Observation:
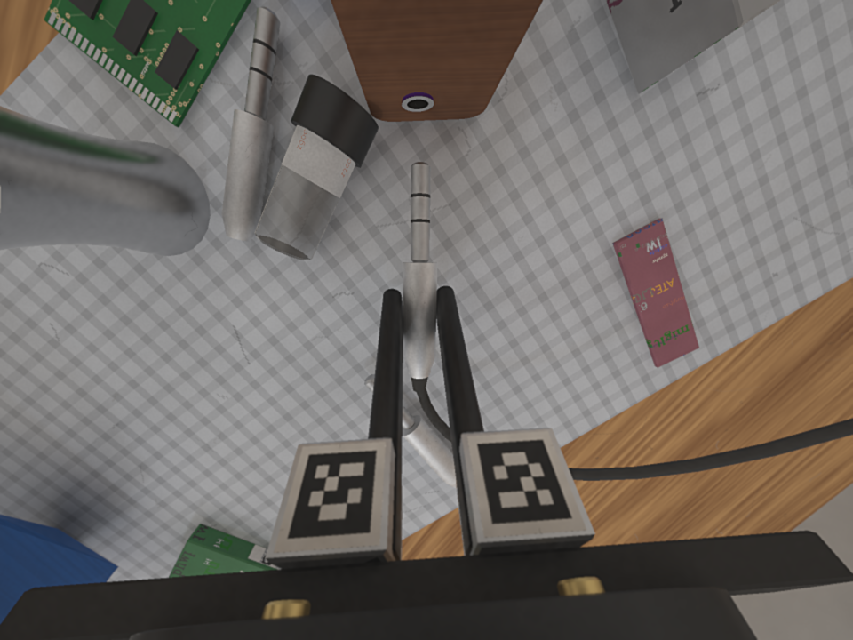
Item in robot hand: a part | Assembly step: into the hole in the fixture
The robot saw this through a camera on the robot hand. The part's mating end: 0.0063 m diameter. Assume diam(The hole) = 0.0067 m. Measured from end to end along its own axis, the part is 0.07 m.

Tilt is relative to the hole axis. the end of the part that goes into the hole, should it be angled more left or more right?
left
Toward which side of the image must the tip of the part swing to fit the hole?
Left
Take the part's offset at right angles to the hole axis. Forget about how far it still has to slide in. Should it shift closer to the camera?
No
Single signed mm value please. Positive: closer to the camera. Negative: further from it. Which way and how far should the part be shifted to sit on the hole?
-3
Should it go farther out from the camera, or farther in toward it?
Farther out from the camera, 3 mm.
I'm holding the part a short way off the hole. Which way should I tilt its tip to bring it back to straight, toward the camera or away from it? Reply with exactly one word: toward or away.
toward
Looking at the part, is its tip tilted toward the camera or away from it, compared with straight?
away
